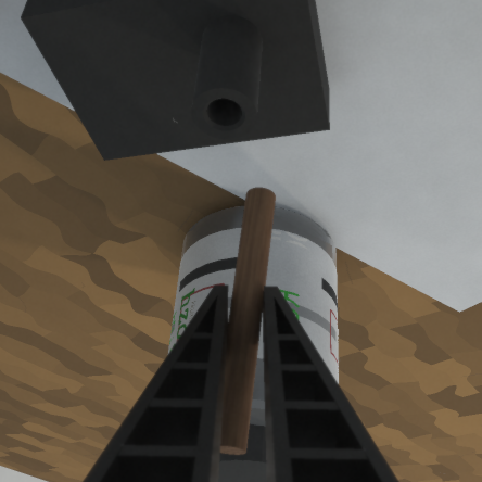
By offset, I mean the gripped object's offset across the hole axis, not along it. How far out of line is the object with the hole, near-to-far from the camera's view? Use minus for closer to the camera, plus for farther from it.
+16.3 mm

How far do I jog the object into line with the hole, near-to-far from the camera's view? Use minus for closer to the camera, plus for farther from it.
-16.3 mm

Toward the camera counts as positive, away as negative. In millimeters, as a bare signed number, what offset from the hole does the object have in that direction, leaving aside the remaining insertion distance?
-16.3

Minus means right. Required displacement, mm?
10.2 mm

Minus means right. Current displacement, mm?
-10.2 mm

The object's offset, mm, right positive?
10.2 mm

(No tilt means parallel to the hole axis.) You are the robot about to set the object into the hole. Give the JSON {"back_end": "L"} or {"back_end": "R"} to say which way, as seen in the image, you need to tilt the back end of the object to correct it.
{"back_end": "R"}

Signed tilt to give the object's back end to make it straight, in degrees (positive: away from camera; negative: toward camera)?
-6.7°
